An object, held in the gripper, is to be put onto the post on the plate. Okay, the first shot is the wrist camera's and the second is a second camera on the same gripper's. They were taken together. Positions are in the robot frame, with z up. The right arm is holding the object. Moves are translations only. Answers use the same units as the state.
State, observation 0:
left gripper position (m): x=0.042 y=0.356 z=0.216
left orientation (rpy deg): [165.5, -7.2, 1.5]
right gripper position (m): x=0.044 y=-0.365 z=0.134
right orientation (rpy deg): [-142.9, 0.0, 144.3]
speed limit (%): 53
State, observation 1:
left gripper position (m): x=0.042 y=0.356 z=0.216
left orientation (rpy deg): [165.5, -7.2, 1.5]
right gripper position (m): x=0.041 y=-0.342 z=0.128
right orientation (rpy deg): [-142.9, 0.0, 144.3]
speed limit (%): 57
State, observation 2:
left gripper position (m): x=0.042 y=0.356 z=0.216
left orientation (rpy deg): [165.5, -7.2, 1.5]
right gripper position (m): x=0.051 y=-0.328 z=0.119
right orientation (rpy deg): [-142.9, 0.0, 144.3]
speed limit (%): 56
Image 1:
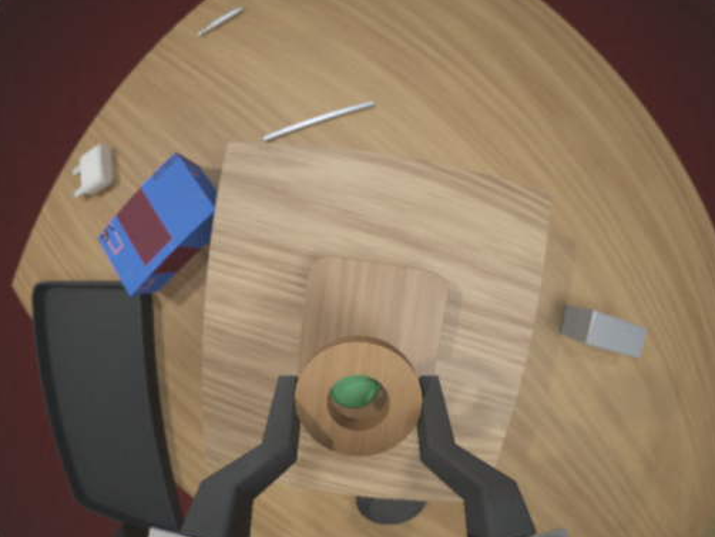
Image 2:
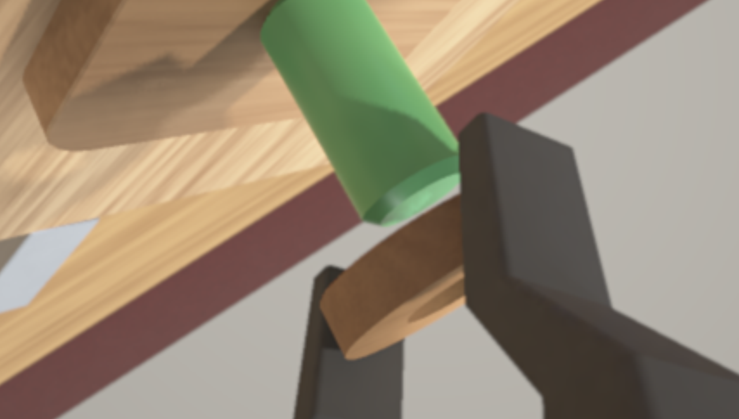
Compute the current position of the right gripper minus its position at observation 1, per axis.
x=0.010 y=0.014 z=-0.009

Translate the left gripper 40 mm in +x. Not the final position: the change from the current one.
x=0.040 y=0.000 z=0.000
